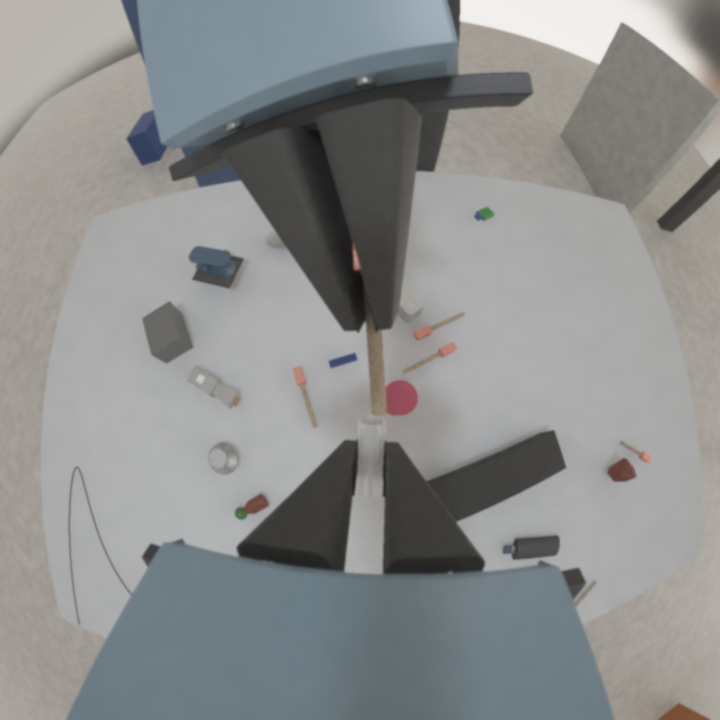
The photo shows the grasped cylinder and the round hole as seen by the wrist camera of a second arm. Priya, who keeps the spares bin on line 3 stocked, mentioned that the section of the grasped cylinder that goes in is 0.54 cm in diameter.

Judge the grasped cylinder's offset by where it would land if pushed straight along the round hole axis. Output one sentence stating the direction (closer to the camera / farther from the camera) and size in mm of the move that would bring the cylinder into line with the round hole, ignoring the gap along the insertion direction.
Move it 2.7 mm farther from the camera.
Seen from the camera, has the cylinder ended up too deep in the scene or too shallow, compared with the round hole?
Too shallow
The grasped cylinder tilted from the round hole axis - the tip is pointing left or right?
Right
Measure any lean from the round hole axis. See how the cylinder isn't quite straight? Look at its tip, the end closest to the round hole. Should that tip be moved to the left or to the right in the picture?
Left
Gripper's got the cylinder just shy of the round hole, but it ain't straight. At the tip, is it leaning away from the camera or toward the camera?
Toward
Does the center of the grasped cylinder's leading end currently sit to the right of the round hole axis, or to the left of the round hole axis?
Right
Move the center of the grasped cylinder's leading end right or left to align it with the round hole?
Left
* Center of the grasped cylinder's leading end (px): (379, 413)
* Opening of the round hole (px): (372, 420)
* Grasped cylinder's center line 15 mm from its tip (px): (376, 372)
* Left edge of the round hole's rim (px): (361, 420)
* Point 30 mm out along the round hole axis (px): (374, 339)
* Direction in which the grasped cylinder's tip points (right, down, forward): [0.06, 0.99, 0.14]
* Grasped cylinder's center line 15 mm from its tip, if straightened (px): (380, 372)
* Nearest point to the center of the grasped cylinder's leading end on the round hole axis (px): (372, 410)
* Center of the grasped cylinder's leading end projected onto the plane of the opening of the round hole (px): (378, 423)
